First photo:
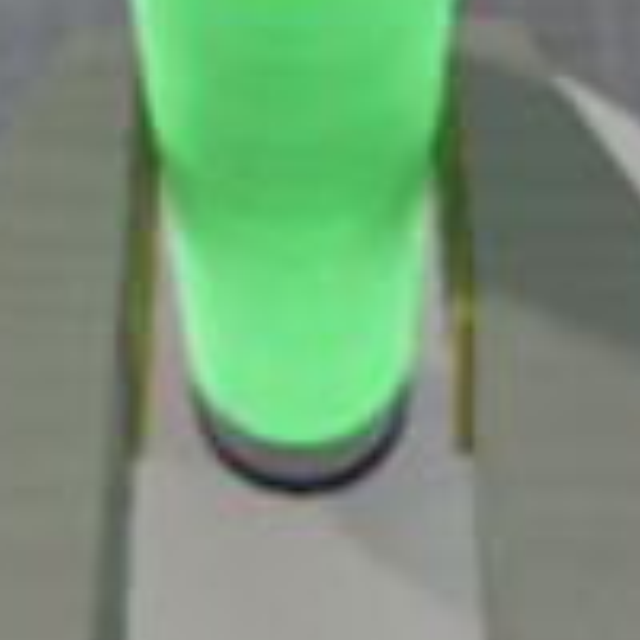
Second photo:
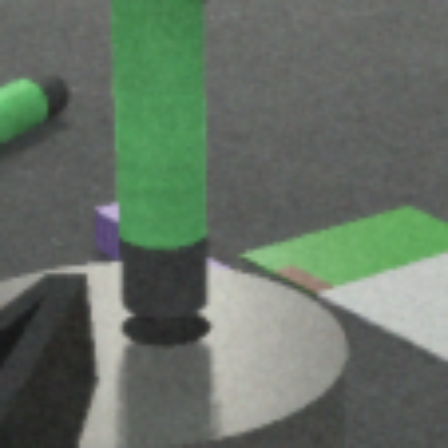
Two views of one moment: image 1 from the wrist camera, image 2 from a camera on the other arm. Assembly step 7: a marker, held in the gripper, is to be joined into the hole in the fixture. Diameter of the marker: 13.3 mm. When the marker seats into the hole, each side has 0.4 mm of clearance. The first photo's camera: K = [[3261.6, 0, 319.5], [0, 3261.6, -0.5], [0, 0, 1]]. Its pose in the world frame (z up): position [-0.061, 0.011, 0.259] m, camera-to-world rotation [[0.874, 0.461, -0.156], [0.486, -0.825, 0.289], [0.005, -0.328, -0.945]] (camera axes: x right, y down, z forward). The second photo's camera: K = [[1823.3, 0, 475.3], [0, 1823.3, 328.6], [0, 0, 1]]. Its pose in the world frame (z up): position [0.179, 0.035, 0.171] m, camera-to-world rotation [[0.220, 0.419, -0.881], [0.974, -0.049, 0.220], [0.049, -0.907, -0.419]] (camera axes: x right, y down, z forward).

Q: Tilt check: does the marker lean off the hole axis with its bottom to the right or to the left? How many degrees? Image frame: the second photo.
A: 0°

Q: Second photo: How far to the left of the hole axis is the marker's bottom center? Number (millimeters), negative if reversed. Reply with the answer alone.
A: 0
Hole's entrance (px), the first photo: (301, 390)
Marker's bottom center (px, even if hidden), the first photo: (300, 378)
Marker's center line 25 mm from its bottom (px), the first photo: (298, 283)
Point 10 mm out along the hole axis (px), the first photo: (301, 355)
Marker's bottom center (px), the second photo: (165, 306)
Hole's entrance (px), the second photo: (166, 326)
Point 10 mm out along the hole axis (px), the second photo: (164, 268)
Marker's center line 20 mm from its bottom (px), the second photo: (162, 185)
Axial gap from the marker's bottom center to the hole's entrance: 3 mm
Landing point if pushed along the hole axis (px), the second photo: (165, 326)
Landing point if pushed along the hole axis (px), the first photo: (300, 390)
